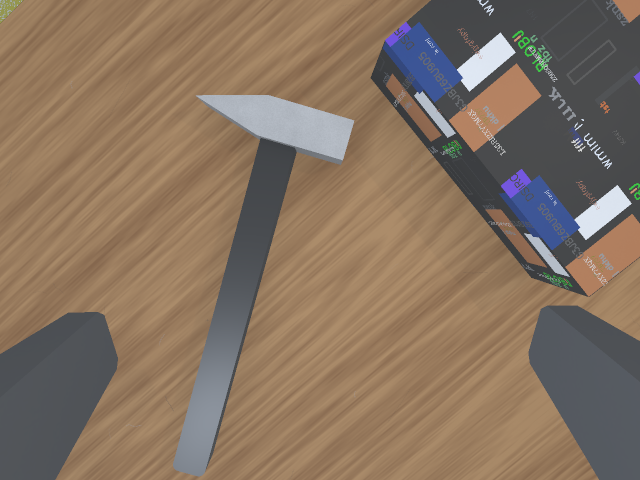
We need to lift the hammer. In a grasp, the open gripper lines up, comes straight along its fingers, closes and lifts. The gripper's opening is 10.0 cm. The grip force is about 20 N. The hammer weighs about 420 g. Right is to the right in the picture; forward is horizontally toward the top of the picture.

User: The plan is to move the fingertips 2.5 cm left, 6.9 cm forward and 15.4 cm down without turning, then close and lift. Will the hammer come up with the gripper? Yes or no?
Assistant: Yes
